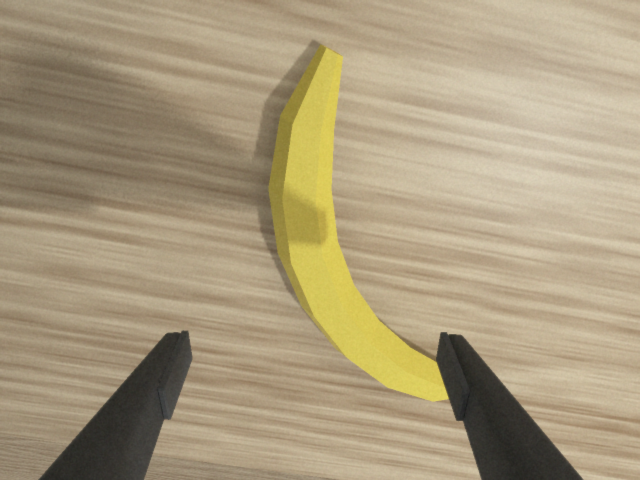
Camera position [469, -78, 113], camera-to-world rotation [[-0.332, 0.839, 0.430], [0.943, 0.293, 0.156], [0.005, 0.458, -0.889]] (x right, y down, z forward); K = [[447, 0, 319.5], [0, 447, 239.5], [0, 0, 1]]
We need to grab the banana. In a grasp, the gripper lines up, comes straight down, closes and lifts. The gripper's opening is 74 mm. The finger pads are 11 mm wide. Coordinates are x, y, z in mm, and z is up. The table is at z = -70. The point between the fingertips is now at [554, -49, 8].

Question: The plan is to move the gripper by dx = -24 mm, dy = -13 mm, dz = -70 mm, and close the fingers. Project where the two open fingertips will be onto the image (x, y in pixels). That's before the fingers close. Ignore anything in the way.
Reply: [214, 180] and [394, 182]

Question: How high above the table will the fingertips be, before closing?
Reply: 8 mm

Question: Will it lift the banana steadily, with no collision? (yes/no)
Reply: yes

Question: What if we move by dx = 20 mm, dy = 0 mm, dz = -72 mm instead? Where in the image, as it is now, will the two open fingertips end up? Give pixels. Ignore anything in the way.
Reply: [221, 271] and [381, 272]

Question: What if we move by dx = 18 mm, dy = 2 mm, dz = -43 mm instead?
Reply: [212, 308] and [395, 310]
